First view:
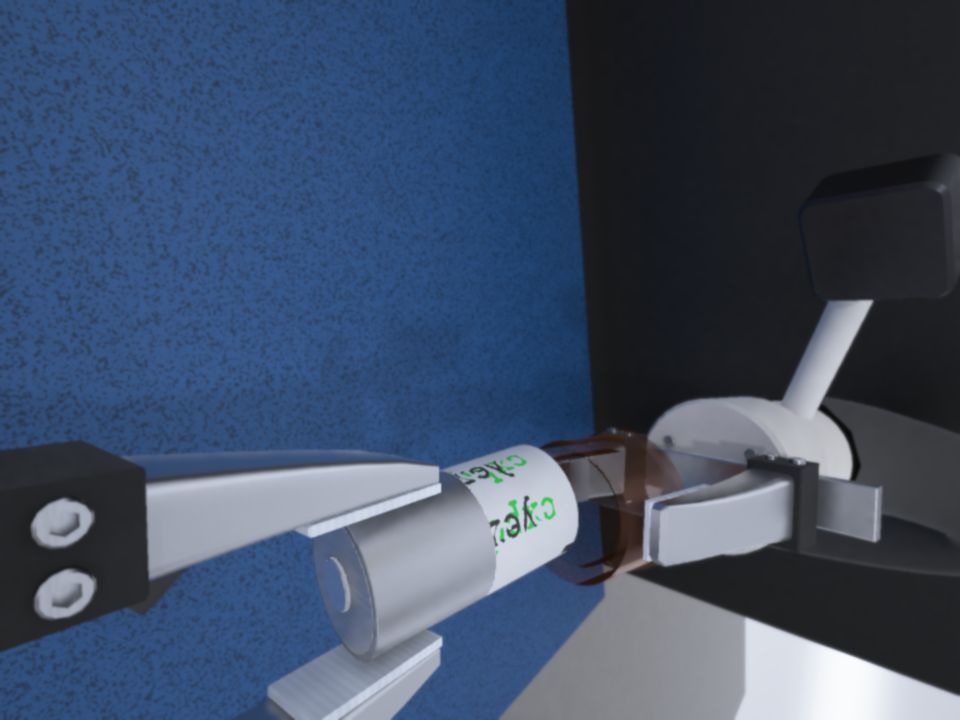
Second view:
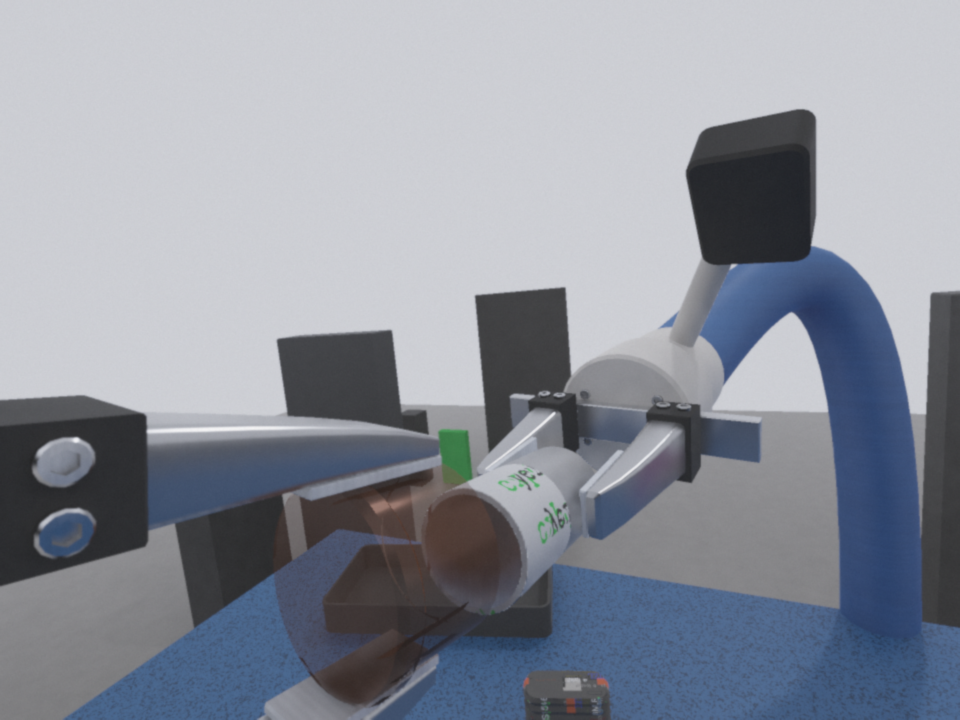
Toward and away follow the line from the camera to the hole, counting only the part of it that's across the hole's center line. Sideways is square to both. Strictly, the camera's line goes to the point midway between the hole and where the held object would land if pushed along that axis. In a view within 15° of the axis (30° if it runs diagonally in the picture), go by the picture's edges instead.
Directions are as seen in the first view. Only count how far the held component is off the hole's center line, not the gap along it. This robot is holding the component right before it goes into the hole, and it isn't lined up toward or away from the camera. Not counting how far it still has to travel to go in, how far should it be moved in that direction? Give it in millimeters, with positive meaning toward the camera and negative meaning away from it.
+2.0 mm

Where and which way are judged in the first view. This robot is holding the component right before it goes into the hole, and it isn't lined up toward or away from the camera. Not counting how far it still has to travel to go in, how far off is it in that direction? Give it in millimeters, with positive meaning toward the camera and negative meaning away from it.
-2.0 mm

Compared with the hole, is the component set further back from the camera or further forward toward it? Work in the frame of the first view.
Further back

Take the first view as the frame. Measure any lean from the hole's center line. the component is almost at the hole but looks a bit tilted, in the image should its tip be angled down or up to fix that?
its tip should be angled down.

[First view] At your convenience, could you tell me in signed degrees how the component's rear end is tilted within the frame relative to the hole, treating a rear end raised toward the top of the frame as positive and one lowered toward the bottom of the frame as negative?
-8°

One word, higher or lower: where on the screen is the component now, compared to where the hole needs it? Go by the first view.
higher

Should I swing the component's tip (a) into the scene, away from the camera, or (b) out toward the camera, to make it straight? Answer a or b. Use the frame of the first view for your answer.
a
